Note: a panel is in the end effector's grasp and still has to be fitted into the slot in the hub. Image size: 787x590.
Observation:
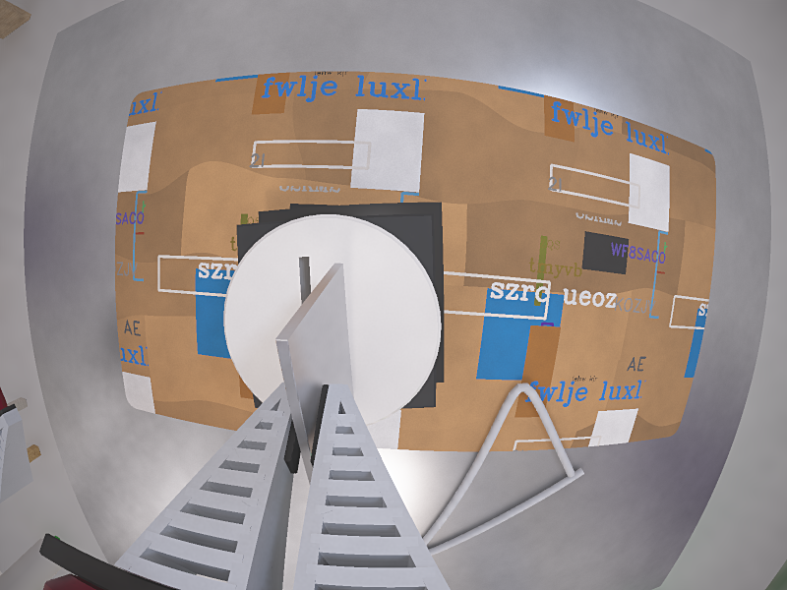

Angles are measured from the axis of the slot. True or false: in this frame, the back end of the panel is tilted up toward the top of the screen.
False
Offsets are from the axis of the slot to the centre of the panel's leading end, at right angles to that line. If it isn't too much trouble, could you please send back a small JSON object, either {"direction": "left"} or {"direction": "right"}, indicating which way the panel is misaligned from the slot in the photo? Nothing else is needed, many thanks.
{"direction": "right"}
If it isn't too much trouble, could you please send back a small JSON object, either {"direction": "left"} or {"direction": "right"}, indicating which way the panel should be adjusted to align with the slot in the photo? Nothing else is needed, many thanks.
{"direction": "left"}
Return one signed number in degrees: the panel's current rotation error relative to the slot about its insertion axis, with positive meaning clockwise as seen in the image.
2
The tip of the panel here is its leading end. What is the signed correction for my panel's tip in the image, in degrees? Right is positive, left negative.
-6°
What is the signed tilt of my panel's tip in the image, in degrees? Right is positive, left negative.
6°
